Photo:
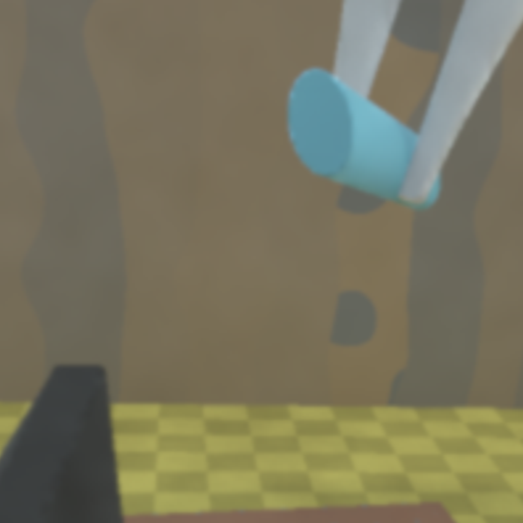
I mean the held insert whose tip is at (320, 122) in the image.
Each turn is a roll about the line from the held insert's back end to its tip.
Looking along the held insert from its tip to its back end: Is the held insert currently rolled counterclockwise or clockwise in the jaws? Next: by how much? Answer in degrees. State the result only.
31.3° counterclockwise
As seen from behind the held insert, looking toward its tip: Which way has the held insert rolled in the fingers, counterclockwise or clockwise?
clockwise
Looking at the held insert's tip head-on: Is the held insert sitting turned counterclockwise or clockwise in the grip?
counterclockwise
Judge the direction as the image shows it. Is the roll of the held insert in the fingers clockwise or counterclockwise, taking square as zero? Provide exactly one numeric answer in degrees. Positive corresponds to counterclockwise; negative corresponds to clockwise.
31.3
